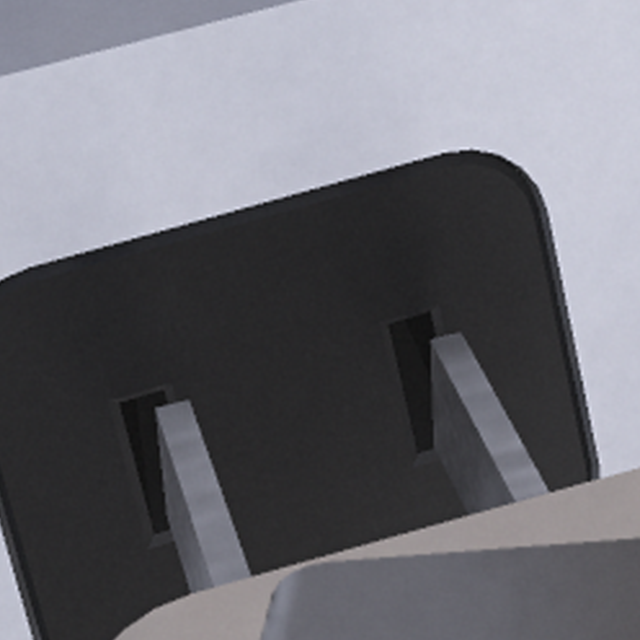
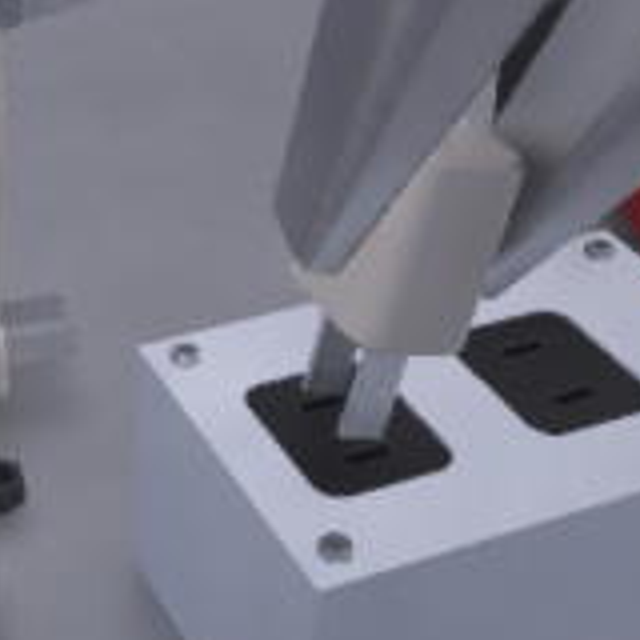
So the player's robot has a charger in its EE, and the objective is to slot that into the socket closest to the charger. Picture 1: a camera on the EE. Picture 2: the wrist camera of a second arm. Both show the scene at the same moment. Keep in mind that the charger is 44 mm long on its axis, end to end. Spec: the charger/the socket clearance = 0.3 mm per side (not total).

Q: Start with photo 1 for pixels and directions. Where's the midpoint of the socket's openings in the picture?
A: [294, 426]
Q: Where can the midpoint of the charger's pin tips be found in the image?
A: [313, 418]
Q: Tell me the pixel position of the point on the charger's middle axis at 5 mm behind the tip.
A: [344, 490]
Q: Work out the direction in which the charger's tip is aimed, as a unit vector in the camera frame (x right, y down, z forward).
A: [-0.38, -0.42, 0.83]
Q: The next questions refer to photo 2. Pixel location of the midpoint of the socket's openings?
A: [346, 425]
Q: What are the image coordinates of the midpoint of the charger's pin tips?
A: [339, 415]
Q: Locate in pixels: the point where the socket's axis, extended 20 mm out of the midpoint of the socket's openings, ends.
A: [360, 311]
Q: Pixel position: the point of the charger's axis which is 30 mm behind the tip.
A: [399, 223]
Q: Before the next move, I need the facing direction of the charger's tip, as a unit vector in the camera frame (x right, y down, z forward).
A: [-0.19, 0.87, 0.45]
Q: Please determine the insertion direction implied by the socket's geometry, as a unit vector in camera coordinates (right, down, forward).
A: [0.02, 0.79, 0.61]
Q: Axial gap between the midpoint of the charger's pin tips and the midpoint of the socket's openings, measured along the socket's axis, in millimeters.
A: 1.6 mm
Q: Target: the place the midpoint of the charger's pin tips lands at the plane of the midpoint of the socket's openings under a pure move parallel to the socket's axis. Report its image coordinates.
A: [338, 423]
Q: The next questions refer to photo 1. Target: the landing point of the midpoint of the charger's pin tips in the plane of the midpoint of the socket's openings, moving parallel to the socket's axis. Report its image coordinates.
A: [308, 403]
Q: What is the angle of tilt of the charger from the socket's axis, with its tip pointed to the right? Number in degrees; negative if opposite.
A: -4
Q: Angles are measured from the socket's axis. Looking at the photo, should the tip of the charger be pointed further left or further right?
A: It should be pointed further right.
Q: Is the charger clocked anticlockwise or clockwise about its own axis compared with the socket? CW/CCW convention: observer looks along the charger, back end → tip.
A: Clockwise
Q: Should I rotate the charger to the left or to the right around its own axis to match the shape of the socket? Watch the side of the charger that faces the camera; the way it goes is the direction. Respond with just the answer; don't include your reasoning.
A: Left
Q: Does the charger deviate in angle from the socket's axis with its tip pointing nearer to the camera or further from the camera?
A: Nearer
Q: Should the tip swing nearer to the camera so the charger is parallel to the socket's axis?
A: No
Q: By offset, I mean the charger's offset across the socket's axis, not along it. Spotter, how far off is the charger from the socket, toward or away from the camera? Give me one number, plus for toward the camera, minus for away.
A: +0.8 mm
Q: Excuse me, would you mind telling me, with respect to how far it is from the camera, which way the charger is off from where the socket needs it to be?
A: Too near the camera
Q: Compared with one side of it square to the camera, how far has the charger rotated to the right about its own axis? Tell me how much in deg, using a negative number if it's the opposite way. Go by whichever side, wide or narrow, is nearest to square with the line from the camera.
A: 15
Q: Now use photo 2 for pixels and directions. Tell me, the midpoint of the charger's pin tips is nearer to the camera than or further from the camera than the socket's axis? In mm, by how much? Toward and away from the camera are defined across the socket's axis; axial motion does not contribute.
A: Further, 0.2 mm
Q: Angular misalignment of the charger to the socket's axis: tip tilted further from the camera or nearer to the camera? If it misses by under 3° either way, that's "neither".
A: Nearer
